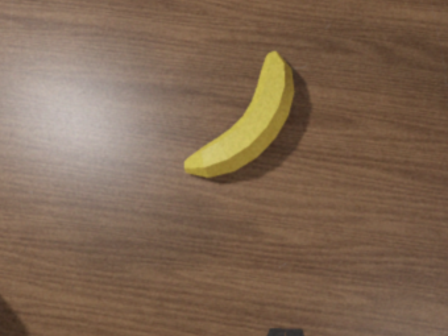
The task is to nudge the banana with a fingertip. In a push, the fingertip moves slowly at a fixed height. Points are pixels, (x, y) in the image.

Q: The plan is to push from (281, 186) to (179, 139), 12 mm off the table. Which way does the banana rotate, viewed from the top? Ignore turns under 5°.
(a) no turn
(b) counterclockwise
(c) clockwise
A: c
